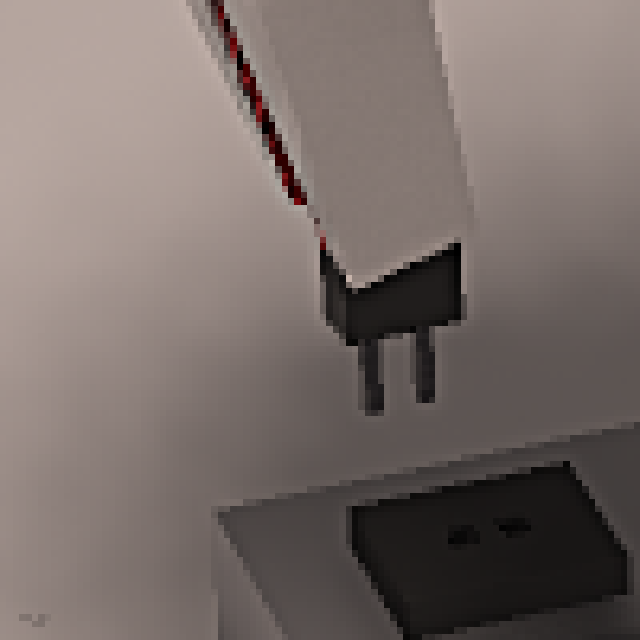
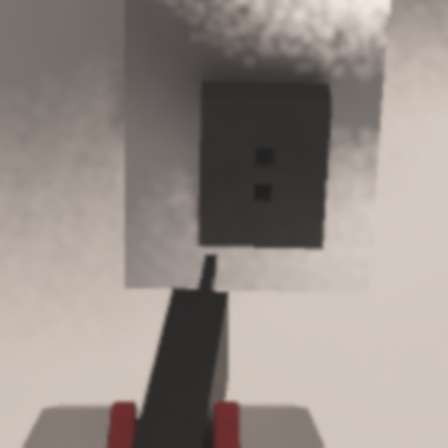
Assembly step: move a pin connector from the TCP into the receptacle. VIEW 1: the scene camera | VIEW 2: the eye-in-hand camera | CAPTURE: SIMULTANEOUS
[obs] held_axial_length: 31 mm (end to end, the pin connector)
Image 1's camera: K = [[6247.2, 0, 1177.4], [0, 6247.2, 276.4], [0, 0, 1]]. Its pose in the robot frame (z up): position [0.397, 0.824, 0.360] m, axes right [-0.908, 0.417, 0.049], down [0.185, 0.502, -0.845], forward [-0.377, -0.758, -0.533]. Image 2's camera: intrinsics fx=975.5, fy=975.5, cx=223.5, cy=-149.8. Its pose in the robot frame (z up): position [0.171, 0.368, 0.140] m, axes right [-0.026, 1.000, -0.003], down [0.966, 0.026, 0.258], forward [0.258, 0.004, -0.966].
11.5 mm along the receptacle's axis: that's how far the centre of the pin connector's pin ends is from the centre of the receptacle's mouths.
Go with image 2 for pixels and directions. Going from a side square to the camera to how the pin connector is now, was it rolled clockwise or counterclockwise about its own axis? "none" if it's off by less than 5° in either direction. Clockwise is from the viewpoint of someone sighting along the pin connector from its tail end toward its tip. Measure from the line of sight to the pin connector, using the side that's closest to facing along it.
Counterclockwise
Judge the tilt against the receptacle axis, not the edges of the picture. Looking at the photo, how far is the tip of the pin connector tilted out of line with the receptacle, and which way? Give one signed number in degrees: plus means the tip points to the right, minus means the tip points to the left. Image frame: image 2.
7°
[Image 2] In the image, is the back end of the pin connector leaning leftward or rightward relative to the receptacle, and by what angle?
Leftward, 7°
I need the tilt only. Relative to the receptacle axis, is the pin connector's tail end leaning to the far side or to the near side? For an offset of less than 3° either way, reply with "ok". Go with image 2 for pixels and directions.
ok
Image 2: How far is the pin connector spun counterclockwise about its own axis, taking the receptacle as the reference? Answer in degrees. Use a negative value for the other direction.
2
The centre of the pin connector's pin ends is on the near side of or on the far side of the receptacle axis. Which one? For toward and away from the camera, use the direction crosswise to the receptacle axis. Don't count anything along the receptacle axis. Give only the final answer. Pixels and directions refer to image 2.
Far side
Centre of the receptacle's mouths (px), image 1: (488, 530)
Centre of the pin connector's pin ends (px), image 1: (399, 404)
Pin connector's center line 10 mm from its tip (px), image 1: (393, 306)
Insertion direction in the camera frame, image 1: [-0.05, 0.84, 0.53]
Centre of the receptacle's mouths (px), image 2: (263, 175)
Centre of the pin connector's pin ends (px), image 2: (211, 278)
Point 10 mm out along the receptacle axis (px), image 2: (266, 225)
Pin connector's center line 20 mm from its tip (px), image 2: (183, 417)
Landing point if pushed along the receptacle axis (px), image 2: (213, 217)
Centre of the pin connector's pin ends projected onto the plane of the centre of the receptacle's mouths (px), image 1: (401, 508)
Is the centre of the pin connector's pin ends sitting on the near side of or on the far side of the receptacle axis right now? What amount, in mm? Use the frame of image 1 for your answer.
Far side, 3.9 mm
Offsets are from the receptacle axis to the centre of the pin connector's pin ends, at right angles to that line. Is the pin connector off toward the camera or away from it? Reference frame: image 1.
away
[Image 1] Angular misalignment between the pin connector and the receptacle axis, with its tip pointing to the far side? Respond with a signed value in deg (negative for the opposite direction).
-7
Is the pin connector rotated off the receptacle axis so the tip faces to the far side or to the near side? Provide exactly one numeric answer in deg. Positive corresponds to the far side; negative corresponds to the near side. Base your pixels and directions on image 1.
-7
